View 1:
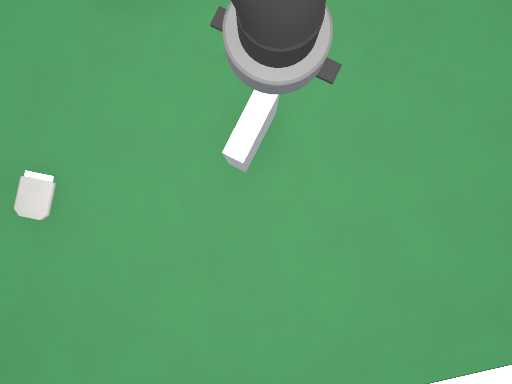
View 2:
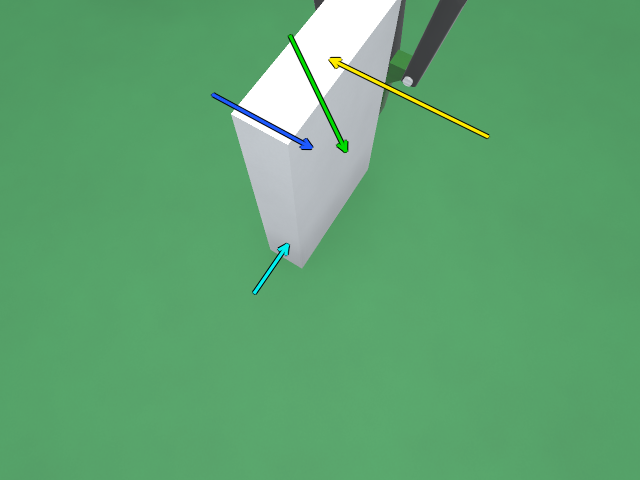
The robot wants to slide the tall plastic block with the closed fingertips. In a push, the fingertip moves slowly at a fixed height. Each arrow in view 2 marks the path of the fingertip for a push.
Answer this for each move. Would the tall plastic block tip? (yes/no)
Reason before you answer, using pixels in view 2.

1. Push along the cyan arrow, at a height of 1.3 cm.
Center of mass: [321, 150]
Path: [254, 292] to [287, 245]
The push is 1.3 cm up, and the edge of the base is 3.3 cm past the center of mass.
Tipping takes table friction over about 2.5, and most tables have less.
Answer: no
